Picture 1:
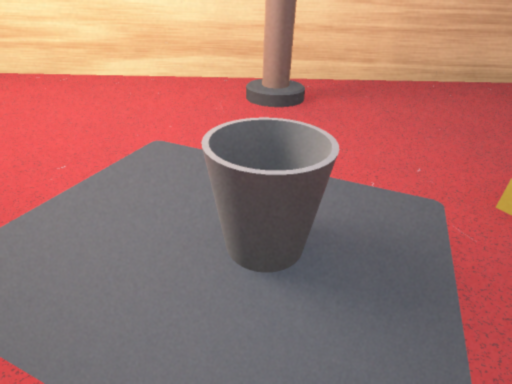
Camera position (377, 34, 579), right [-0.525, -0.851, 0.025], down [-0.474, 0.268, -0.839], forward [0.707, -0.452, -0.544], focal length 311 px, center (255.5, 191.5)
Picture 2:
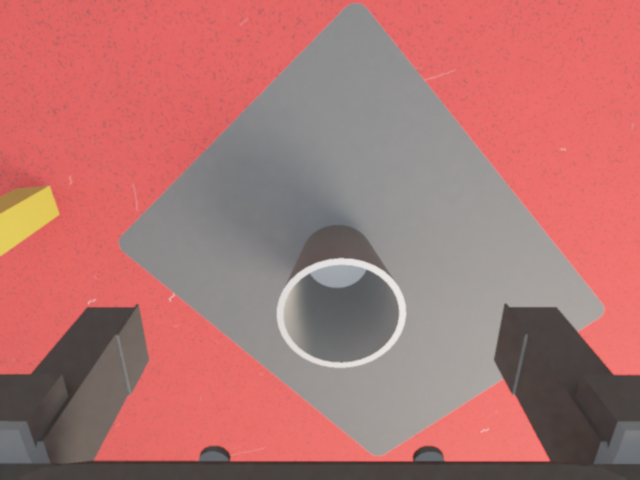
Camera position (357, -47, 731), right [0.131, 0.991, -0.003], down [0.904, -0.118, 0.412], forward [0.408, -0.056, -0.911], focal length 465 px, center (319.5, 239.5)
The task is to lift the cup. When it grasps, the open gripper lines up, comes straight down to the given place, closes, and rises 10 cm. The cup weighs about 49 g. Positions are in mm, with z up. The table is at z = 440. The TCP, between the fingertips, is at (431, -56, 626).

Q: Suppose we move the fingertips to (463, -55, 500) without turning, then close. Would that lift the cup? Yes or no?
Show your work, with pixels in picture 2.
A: Open fingertips: (242, 244) and (419, 243)
Their height above the table: 60 mm
Way in: clear.
The fingers overlap it by 12 mm from their tips.
They meet a corner or a slope.
That's too steep for friction to hold.
Answer: No
